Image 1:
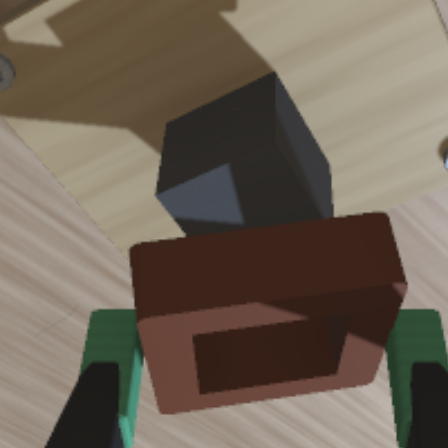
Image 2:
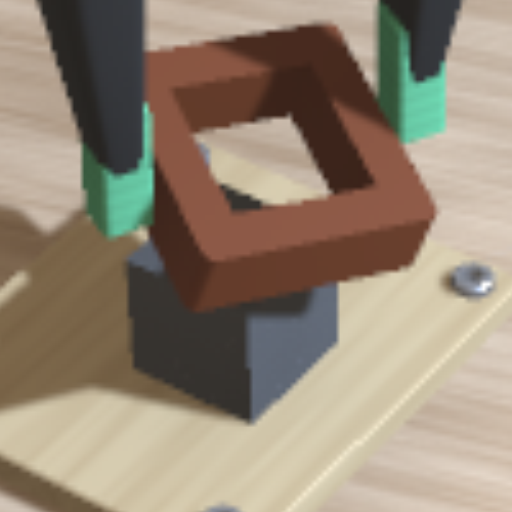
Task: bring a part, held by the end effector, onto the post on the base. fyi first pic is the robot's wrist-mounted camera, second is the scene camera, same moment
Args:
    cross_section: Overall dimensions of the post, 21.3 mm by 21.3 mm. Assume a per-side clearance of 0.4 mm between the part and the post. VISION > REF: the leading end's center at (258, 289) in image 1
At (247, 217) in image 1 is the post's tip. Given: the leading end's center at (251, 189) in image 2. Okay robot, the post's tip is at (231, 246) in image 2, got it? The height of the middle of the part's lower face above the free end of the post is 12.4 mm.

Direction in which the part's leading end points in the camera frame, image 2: [-0.26, 0.69, 0.68]
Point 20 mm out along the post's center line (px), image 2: (225, 134)
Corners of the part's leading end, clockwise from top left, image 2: (87, 111), (312, 71), (417, 267), (186, 315)
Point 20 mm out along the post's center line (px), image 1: (244, 306)
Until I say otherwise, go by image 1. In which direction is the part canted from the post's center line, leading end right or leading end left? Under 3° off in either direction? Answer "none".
Left
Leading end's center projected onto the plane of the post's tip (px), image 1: (259, 236)
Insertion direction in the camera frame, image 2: [0.03, 0.84, 0.54]
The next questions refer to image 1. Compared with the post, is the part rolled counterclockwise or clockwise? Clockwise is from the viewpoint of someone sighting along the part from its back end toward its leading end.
Clockwise
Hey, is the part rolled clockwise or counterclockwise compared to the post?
Clockwise
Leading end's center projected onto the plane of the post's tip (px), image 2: (254, 258)
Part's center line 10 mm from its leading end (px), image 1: (269, 347)
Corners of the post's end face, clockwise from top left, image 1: (154, 195), (275, 141), (335, 238), (223, 282)
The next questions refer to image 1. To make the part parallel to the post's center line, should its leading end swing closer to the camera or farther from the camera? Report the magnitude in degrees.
17° farther
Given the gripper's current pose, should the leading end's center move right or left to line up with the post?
Left
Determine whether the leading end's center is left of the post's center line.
No
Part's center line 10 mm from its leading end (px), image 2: (270, 143)
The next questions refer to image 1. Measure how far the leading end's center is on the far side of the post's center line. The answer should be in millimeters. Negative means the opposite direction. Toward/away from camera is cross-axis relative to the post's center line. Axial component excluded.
4
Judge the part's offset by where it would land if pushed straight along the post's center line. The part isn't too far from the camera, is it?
Yes, it is.
